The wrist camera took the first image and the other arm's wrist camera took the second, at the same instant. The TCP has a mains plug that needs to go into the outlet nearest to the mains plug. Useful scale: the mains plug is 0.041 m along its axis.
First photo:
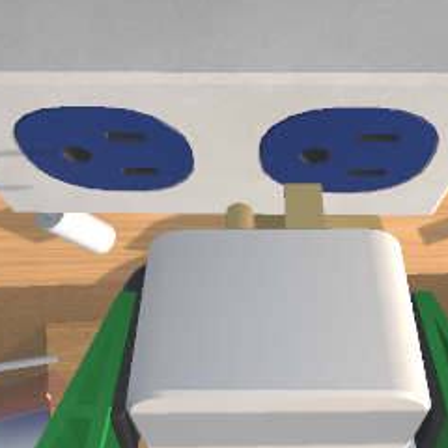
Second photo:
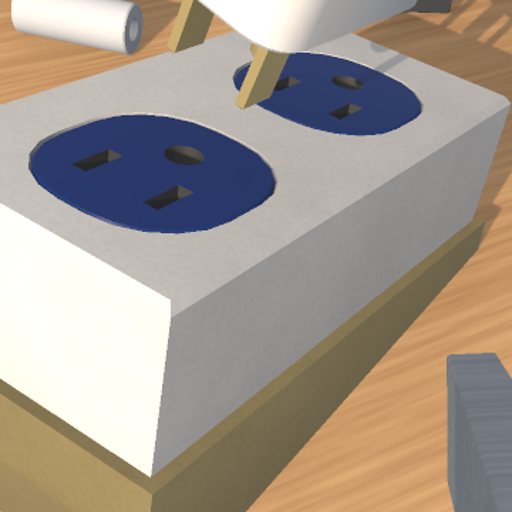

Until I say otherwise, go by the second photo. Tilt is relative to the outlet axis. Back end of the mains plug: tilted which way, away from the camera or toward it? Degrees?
Toward the camera, 9.9°

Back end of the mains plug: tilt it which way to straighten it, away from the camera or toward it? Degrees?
Away from the camera, 9.9°

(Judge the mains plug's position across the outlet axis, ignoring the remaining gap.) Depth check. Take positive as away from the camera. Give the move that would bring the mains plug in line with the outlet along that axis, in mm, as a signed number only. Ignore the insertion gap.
-10

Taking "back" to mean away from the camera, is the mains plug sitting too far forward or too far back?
too far back

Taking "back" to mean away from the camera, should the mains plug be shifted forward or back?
forward

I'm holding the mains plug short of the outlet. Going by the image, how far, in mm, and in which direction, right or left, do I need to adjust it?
10 mm, left

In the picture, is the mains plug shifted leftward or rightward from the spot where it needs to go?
It's shifted rightward.

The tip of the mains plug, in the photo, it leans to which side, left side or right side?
left

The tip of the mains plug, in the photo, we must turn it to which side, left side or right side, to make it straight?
right

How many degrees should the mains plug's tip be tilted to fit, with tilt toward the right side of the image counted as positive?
11.9°
